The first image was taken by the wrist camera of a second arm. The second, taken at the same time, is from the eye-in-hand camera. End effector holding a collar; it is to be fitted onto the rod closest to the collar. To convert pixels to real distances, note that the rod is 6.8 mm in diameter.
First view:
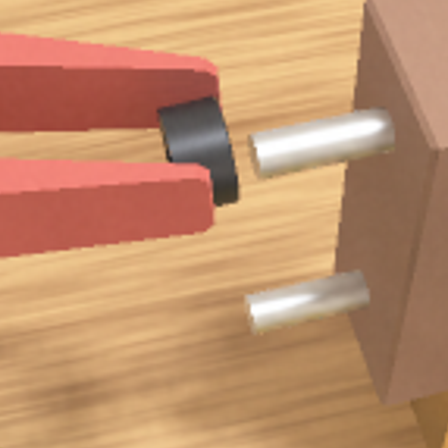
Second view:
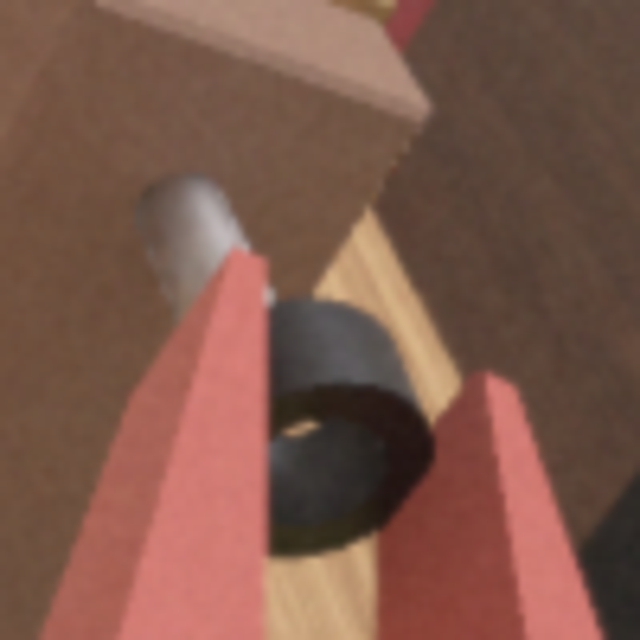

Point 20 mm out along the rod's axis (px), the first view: [116, 187]
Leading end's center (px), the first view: [227, 148]
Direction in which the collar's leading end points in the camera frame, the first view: [0.97, -0.23, 0.08]
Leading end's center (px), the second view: [285, 385]
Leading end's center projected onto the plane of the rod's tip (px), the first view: [253, 142]
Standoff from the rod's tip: 4 mm
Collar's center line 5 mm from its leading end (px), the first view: [192, 156]
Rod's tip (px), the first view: [254, 157]

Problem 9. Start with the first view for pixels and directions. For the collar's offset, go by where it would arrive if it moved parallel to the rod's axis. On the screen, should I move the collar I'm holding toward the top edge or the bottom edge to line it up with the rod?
bottom
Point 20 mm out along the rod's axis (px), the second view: [350, 587]
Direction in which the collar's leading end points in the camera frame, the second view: [-0.25, -0.69, 0.68]
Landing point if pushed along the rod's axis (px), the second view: [268, 349]
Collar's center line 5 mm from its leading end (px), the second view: [304, 438]

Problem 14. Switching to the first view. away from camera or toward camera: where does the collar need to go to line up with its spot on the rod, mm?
away from camera, 2 mm

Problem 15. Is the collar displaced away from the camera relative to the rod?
No
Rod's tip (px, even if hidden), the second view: [256, 381]

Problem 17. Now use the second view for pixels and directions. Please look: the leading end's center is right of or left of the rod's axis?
Right

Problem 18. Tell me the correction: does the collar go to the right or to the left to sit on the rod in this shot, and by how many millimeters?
To the left, 2 millimeters
